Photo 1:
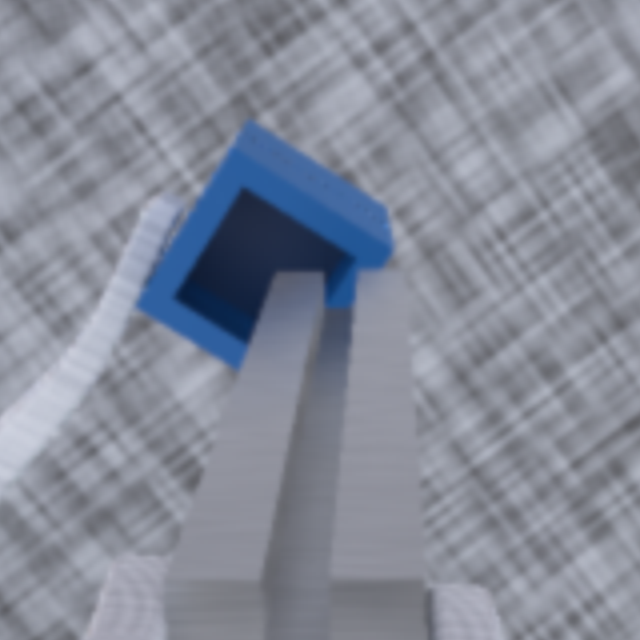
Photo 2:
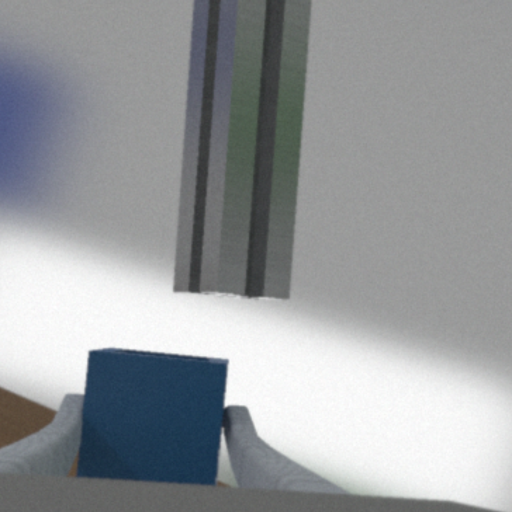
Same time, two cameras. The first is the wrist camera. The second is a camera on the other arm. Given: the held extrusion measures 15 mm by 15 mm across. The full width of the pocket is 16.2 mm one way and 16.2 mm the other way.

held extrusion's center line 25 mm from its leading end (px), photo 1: (337, 372)
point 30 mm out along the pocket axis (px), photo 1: (255, 319)
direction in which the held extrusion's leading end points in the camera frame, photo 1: [-0.02, -0.21, 0.98]
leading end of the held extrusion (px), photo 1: (342, 335)
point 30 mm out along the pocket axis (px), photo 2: (180, 186)
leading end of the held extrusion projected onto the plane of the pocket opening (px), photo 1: (342, 318)
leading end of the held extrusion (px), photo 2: (230, 296)
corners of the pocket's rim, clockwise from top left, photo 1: (243, 185), (357, 258), (285, 369), (172, 298)
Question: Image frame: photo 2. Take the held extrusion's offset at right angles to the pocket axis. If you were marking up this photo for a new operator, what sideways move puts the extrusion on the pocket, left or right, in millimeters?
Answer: Left, 11 mm
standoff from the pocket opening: 12 mm
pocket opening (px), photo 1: (264, 278)
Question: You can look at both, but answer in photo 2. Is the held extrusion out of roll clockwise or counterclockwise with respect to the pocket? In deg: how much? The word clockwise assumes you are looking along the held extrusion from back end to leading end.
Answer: 34° counterclockwise
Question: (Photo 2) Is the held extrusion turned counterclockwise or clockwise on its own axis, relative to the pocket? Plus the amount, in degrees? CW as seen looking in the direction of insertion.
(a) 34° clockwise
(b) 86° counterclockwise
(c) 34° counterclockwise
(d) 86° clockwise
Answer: c
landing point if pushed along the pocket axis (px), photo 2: (223, 360)
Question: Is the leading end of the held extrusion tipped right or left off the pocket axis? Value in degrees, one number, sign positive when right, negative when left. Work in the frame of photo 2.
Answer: 1
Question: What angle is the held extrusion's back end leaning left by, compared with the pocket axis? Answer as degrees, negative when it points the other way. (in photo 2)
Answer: 1
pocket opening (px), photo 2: (164, 354)
